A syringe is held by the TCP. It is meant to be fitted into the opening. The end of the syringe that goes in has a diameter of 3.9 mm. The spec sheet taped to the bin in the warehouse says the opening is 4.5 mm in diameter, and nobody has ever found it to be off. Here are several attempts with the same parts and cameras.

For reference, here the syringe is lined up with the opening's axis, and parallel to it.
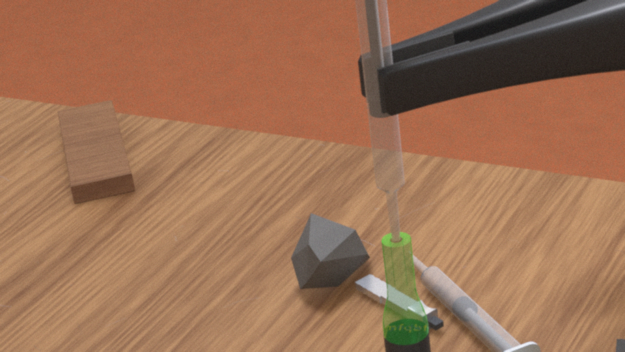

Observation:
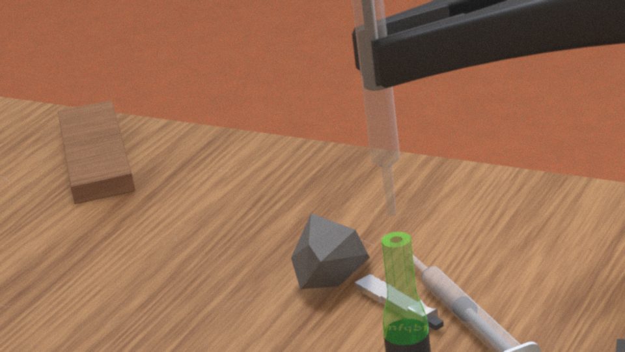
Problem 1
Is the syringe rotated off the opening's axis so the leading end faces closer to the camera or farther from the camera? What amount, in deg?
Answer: 0 degrees

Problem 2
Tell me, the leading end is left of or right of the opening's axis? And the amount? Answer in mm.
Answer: Left, 0.6 mm

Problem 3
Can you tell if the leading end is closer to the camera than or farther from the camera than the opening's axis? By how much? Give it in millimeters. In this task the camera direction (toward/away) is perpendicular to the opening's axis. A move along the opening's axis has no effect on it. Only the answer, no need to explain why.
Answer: Farther, 0.9 mm

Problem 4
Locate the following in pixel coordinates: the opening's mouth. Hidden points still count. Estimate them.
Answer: (396, 239)

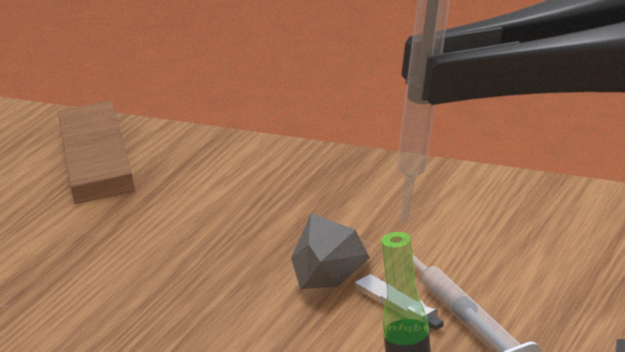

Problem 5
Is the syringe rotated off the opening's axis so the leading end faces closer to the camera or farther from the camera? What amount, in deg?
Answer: Farther, 5 degrees

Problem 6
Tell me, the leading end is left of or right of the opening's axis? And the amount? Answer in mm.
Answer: Right, 3.4 mm

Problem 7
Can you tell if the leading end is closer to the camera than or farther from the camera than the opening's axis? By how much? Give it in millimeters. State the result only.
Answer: Farther, 0.7 mm

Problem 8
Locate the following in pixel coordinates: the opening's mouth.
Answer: (396, 239)

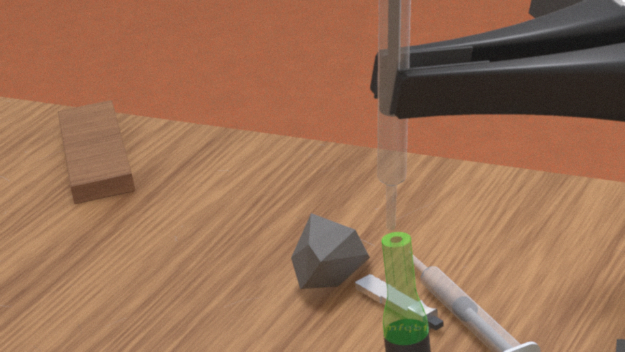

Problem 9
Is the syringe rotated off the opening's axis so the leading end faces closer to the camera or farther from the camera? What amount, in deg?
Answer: Farther, 9 degrees

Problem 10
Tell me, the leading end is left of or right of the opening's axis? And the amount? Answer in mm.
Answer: Left, 1.4 mm

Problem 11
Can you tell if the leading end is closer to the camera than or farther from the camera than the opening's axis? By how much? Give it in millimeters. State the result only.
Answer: Farther, 0.1 mm

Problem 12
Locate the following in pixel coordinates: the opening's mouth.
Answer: (396, 239)

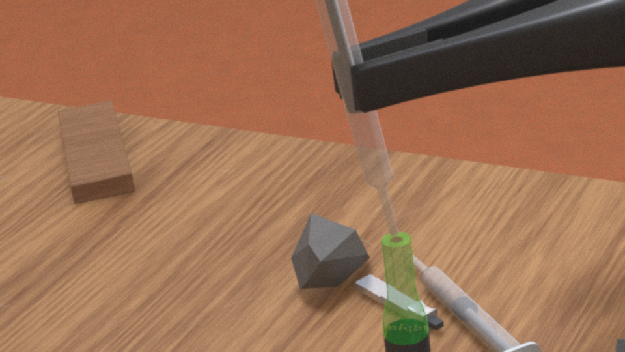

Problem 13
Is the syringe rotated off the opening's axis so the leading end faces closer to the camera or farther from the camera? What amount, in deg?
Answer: Closer, 2 degrees

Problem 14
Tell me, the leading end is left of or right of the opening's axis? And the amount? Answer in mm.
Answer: Left, 0.4 mm

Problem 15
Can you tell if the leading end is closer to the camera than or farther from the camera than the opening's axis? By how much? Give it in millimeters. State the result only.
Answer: Farther, 1.7 mm

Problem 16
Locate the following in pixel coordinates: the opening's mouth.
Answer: (396, 239)

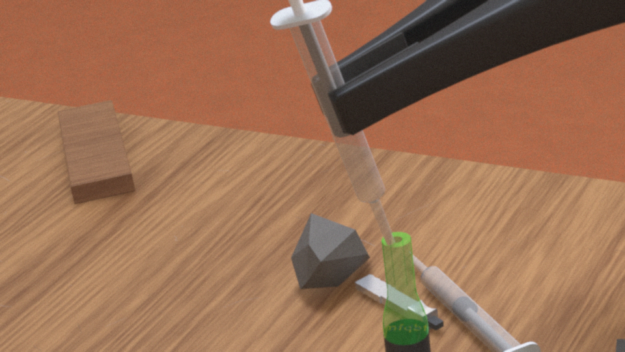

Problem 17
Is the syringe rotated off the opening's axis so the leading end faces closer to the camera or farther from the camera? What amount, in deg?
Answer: Farther, 6 degrees

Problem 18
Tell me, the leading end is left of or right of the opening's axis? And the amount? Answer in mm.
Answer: Left, 2.1 mm

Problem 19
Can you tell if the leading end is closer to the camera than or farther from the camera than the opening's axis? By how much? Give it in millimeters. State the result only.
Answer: Closer, 2.5 mm

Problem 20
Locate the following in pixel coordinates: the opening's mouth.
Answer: (396, 239)

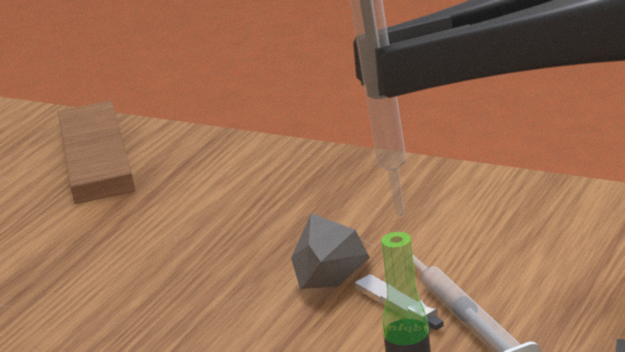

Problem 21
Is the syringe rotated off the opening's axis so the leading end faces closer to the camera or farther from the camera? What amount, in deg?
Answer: Farther, 7 degrees

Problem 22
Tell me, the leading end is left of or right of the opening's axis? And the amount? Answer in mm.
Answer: Right, 2.3 mm

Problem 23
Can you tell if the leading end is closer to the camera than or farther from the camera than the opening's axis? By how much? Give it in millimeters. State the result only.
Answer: Closer, 1.9 mm

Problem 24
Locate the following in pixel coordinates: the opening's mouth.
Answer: (396, 239)

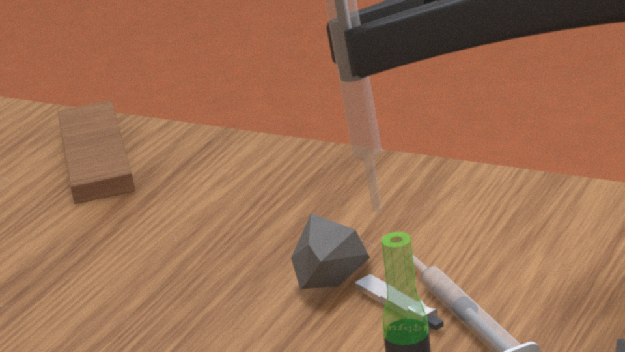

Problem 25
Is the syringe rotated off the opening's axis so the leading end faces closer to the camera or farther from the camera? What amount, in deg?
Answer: Closer, 3 degrees

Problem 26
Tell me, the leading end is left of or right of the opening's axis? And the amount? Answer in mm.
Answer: Left, 5.5 mm

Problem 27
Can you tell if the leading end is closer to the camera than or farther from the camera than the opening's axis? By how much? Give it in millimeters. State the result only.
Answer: Closer, 2.3 mm

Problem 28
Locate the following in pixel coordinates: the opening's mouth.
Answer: (396, 239)
